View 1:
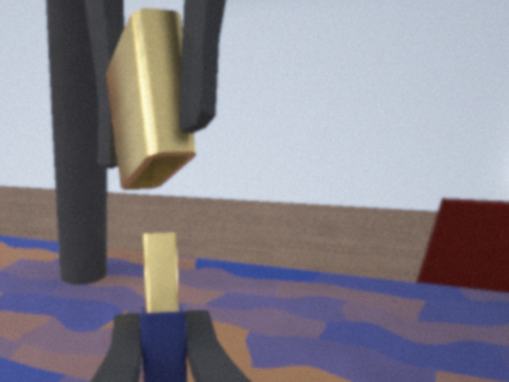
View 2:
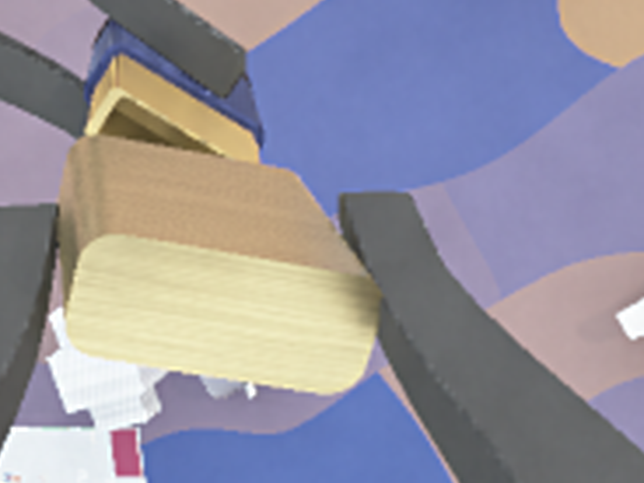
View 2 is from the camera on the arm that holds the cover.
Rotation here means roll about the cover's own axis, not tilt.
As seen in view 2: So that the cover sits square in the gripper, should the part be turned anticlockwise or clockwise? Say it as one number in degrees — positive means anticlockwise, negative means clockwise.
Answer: 15
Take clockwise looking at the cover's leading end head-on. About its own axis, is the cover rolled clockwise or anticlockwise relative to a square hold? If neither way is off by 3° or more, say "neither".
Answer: anticlockwise
